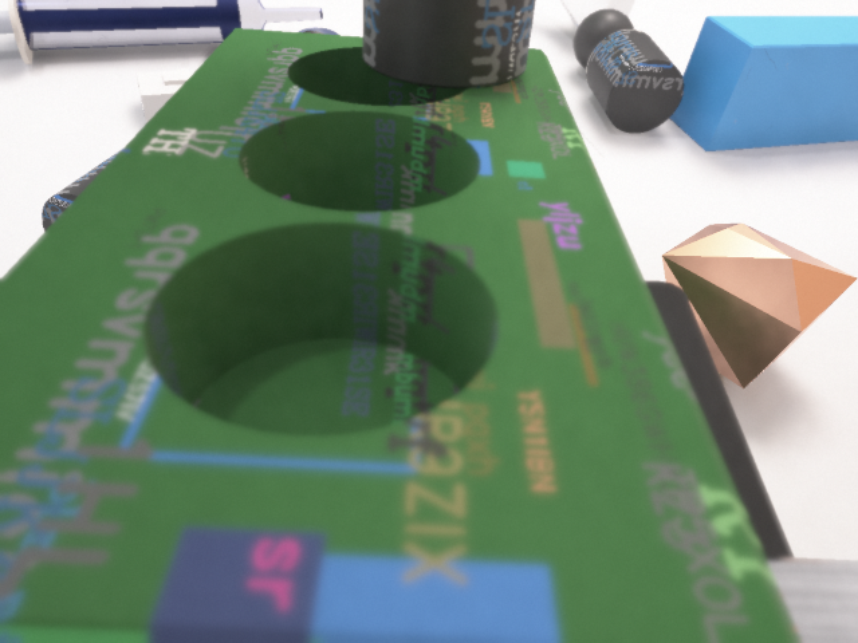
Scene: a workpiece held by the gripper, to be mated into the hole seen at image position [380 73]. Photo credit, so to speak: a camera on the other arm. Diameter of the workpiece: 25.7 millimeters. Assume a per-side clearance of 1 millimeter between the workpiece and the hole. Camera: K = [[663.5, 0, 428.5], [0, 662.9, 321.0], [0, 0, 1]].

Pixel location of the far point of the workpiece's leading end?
(442, 40)
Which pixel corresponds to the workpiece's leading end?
(444, 62)
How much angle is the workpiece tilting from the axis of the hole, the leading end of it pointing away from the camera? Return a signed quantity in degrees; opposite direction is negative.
0.0
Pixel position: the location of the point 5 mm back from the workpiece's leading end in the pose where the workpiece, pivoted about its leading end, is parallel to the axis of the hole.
(446, 28)
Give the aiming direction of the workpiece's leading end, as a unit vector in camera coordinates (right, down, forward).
[-0.06, 0.79, 0.61]
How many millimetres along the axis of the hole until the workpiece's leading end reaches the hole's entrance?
0.6 mm
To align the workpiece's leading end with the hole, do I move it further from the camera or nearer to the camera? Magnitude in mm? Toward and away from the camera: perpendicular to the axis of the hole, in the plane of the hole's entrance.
5.6 mm nearer
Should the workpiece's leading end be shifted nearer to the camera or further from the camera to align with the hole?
nearer
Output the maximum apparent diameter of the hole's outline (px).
184
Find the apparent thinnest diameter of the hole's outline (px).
58
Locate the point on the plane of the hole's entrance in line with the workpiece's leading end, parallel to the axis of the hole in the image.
(444, 65)
